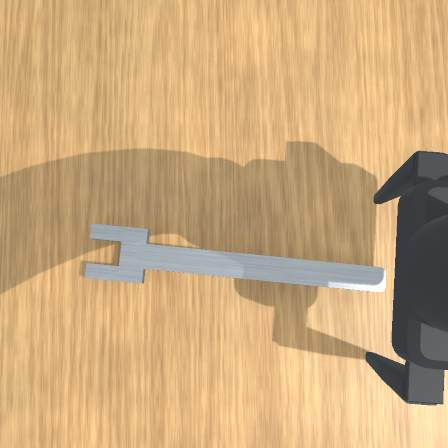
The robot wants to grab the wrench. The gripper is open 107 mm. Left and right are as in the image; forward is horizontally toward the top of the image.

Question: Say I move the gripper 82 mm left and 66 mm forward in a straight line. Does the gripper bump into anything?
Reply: Yes.
